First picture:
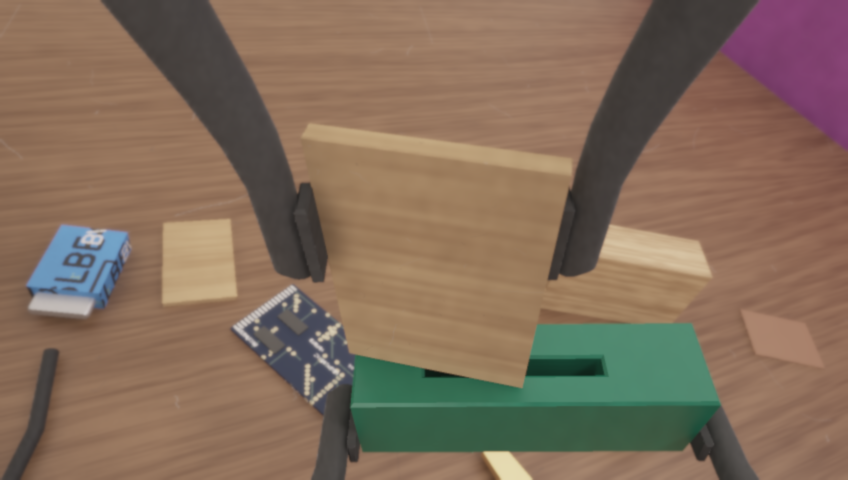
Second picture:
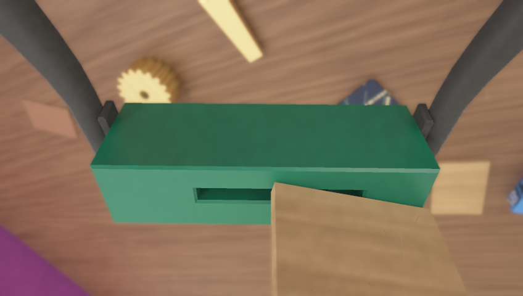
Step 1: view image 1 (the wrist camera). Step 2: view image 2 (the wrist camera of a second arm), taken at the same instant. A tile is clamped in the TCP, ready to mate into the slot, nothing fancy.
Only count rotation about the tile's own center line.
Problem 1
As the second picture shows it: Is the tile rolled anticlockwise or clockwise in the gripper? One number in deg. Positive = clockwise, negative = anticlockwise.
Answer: 13.1
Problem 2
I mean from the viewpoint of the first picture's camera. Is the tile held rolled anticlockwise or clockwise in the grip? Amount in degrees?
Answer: 13.1° clockwise
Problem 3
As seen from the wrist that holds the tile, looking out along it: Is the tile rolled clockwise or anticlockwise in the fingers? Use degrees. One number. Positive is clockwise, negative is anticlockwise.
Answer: 13.1
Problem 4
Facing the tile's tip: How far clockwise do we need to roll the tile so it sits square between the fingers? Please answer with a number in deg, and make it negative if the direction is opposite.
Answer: 13.1
